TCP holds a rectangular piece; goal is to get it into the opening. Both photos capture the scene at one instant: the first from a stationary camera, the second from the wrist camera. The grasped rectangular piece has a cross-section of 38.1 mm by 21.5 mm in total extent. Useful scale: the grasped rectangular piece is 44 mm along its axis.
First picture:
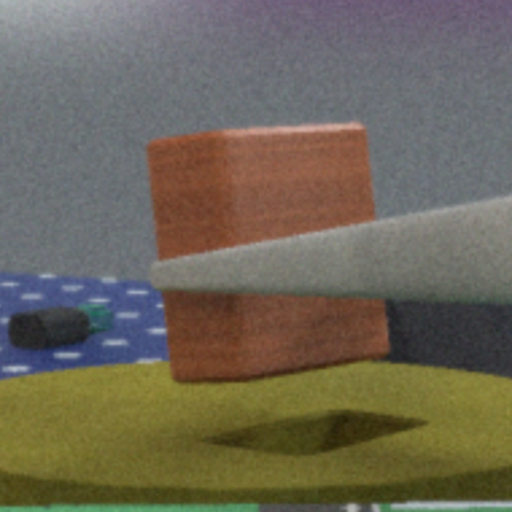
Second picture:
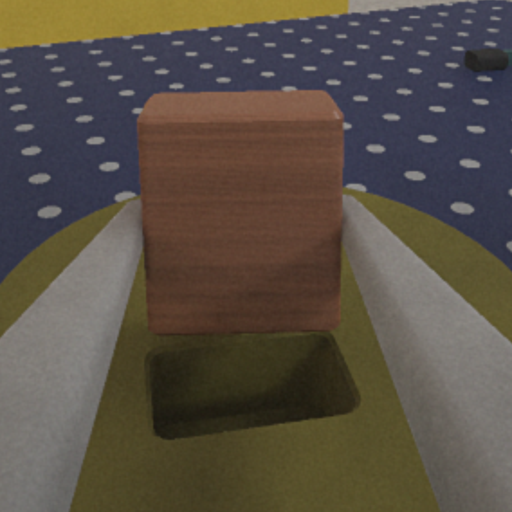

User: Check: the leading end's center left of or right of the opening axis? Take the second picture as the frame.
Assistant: Left
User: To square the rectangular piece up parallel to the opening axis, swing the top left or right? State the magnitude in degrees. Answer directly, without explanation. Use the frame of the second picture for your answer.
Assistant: Right, 1 degree
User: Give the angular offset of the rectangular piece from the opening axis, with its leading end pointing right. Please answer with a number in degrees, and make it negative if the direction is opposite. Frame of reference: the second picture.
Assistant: 1
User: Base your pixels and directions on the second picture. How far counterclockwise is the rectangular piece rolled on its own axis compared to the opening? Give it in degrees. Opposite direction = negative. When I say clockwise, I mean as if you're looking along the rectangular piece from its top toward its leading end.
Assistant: -9
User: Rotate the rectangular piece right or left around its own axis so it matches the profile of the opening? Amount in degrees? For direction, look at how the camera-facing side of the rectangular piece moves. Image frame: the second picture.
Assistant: Right, 9 degrees
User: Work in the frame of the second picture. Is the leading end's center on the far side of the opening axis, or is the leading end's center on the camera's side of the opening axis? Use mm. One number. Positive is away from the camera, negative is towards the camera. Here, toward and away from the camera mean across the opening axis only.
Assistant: 8.7
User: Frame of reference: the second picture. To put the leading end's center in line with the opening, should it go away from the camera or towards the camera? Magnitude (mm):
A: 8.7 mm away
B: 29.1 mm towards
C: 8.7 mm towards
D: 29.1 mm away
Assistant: C
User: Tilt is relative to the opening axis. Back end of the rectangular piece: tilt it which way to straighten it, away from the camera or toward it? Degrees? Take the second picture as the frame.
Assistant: Toward the camera, 8°
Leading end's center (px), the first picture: [283, 370]
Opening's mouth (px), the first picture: [319, 431]
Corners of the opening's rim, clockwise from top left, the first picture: [200, 440], [334, 408], [431, 422], [301, 456]
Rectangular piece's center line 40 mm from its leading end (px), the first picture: [260, 155]
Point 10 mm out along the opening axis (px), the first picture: [319, 377]
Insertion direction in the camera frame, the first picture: [-0.02, 0.99, 0.13]
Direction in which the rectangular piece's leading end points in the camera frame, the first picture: [0.10, 0.99, 0.05]
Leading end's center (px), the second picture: [243, 308]
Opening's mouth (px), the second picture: [248, 377]
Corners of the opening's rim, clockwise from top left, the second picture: [148, 350], [325, 328], [361, 408], [154, 438]
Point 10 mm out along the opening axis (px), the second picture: [249, 337]
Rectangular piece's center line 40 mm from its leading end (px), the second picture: [240, 123]
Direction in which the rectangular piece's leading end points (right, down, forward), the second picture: [0.02, 0.98, 0.22]
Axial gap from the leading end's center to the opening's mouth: 10.3 mm
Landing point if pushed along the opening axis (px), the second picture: [243, 347]
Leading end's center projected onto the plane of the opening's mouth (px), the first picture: [283, 425]
